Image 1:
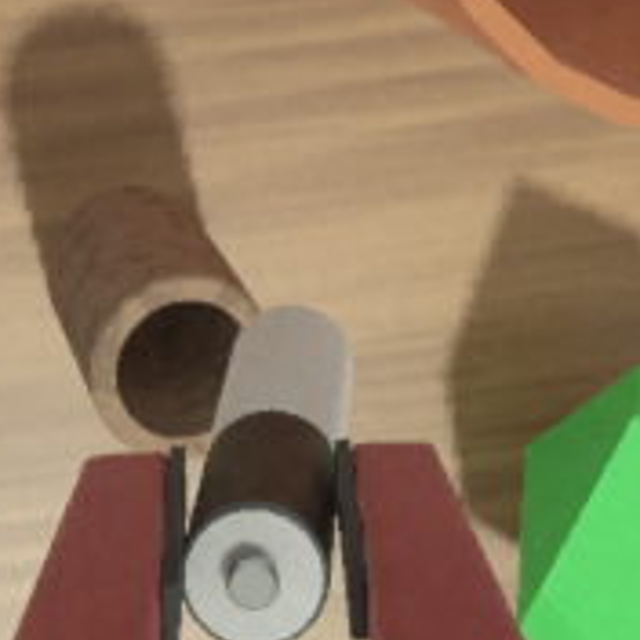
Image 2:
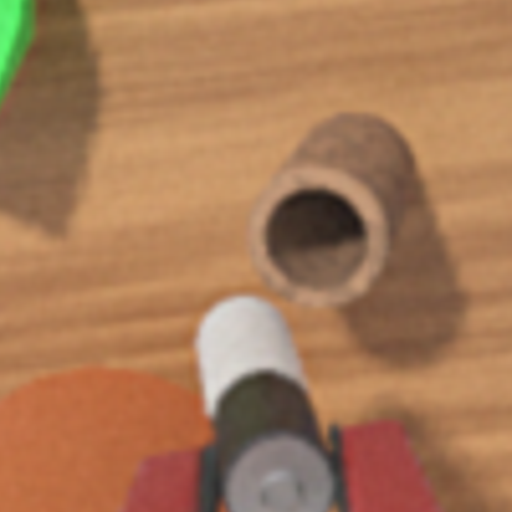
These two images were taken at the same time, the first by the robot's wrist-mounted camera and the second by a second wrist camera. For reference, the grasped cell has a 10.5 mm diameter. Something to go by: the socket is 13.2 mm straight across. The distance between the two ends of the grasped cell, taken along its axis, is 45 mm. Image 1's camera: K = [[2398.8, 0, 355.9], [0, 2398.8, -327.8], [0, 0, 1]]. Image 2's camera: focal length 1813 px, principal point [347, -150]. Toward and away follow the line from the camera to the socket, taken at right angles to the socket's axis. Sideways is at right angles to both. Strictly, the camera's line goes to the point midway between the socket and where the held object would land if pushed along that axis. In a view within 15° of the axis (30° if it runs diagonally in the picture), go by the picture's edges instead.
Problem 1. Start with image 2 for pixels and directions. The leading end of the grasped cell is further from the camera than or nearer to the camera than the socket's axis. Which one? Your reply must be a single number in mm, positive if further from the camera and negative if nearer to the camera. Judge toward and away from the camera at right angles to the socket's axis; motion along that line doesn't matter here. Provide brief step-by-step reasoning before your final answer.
Image 2: tip at [243, 341], socket at [316, 238]
Image 1: tip at [291, 362], socket at [185, 369]
Let g be the gap along the axis, d the offset away from image 2's camera, and s the offset to the right in image 2
s ≈ -1.0 mm
In image 2 it looks 14.1 mm out along the axis: 0.32 g + 0.95 d + 0.01 s = 14.1
In image 1 it looks 4.3 mm out along the axis: 0.37 g - 0.39 d - 0.84 s = 4.3
Solving: g = 18.5 mm, d = 8.6 mm
Answer: 8.6
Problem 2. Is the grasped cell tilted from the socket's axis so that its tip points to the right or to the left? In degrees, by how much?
13 degrees left
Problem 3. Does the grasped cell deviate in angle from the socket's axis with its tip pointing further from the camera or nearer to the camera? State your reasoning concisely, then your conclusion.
Tip at [243, 341]
30 mm back along its center line: [266, 434]
If it were straight, that would be at [180, 443]
The difference has a component of 49.3 px nearer to the camera
At about 9.67 px/mm, that's 49.3 / 9.67 = 5.1 mm
Its tail end leans asin(5.1 / 30) = 10° that way, so its tip points further from the camera
Answer: Further
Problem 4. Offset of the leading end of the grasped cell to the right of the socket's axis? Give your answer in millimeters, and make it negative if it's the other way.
-1.0
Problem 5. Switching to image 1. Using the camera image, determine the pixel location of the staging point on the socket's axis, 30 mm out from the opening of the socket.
[252, 489]
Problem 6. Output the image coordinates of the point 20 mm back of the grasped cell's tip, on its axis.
[276, 448]
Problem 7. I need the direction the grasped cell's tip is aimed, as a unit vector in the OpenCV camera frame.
[0.03, -0.05, 1.00]
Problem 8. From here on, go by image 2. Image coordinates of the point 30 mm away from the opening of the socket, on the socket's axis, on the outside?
[269, 316]
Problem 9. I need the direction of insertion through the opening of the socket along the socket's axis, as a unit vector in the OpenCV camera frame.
[0.15, -0.07, 0.99]
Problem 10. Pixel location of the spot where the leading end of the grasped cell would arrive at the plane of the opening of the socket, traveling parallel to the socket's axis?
[274, 291]
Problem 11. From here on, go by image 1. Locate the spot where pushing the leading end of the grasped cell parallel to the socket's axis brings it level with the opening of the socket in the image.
[247, 298]
